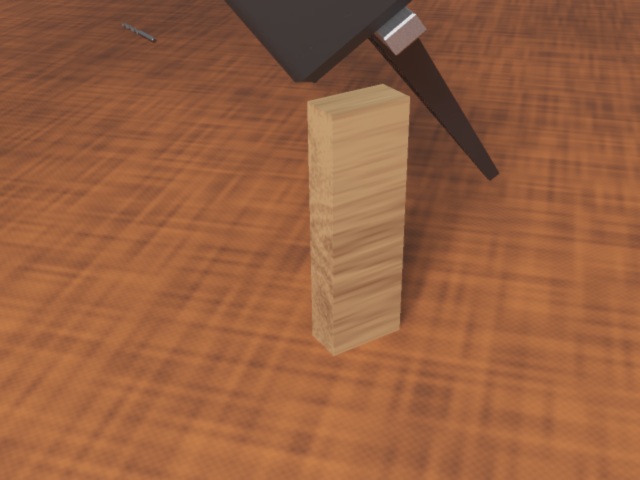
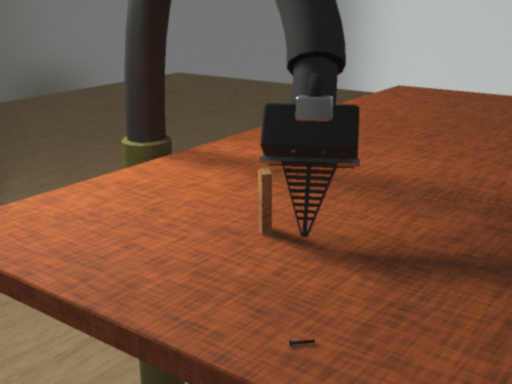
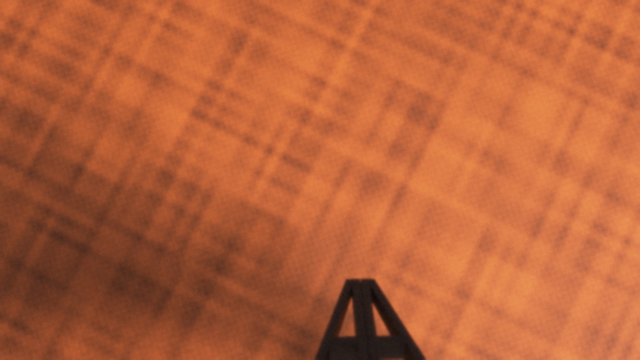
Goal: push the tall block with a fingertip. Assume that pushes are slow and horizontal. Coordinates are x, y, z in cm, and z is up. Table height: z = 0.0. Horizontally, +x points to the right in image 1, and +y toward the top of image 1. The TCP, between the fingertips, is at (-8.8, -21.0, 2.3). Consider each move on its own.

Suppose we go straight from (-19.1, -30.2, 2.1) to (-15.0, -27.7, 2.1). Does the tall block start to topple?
No

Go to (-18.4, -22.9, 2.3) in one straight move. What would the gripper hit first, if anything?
Nothing
